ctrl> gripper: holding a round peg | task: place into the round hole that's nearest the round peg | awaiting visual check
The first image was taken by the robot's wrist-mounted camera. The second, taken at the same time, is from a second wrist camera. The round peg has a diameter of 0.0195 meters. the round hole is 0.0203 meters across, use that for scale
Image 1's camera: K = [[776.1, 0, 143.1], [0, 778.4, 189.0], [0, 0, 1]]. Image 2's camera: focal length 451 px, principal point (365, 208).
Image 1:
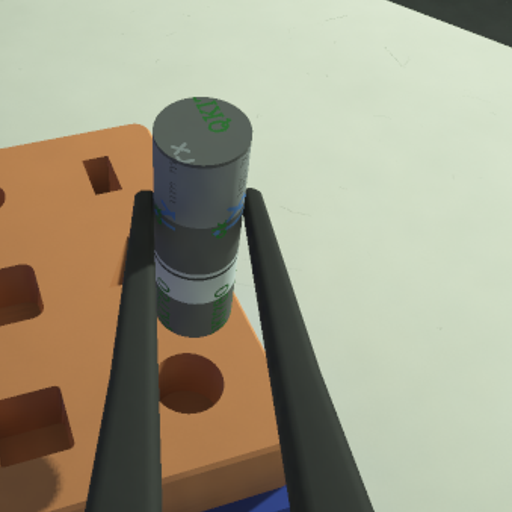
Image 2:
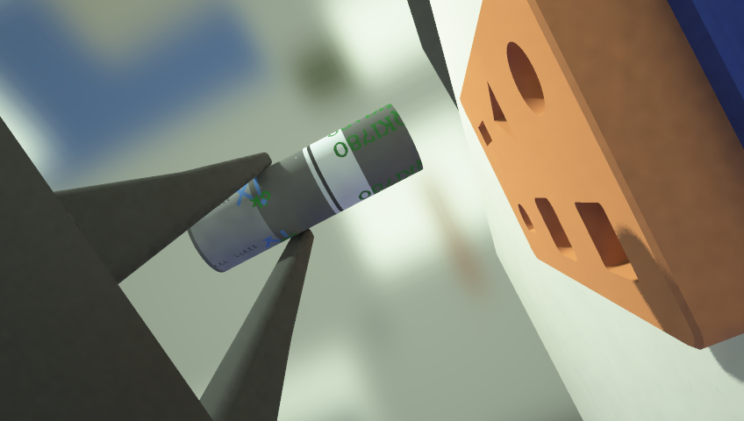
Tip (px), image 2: (405, 137)
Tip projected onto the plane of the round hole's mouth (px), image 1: (189, 382)
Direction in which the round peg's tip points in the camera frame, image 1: [0.01, 0.68, 0.74]
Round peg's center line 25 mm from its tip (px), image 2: (322, 180)
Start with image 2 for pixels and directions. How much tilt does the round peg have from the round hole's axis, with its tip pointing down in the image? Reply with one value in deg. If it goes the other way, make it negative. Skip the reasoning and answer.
-1
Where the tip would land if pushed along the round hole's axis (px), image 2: (524, 78)
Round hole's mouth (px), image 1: (188, 382)
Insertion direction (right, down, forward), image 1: [0.01, 0.76, 0.65]
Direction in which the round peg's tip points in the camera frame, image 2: [0.89, -0.46, -0.04]
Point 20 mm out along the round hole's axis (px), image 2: (452, 115)
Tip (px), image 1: (192, 304)
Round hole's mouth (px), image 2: (525, 79)
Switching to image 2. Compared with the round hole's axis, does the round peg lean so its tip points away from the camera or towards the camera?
Away
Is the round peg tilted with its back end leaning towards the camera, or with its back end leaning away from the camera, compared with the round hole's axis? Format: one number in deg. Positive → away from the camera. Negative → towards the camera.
-7
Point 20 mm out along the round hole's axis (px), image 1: (190, 337)
